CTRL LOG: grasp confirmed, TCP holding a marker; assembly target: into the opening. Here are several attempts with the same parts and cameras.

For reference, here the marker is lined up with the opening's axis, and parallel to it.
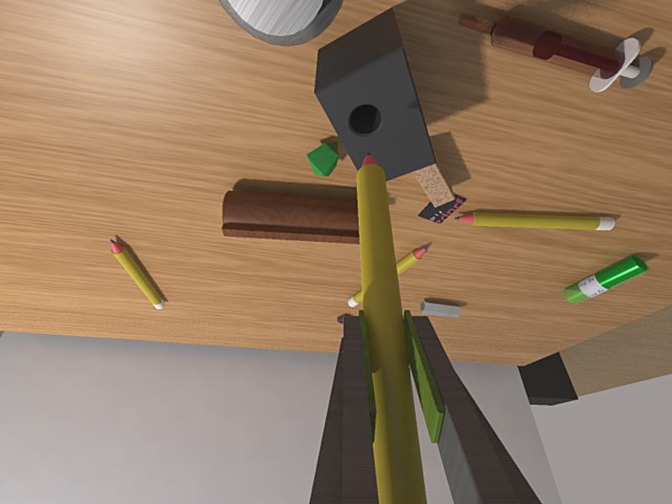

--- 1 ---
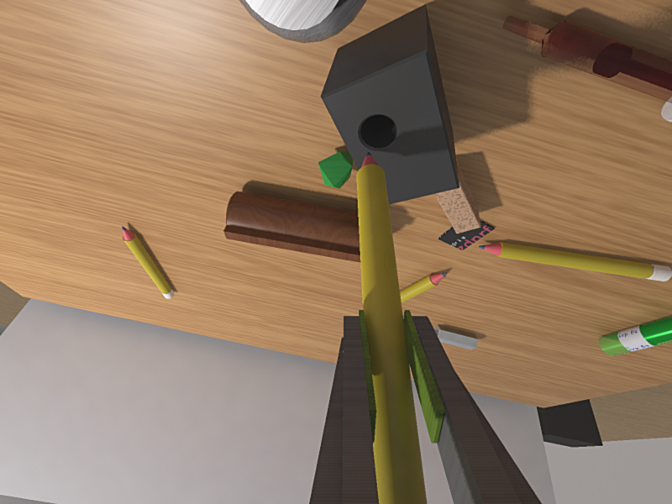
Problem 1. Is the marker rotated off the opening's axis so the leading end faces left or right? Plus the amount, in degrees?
left, 8°
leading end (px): [368, 153]

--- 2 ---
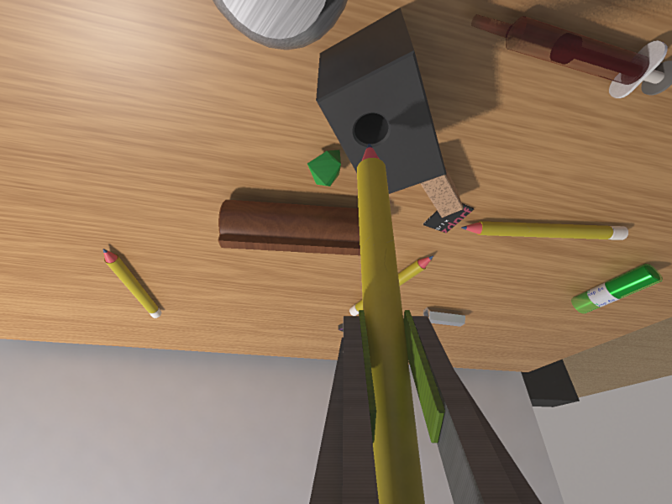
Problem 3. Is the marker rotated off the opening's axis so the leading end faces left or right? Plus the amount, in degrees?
0°
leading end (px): [369, 144]
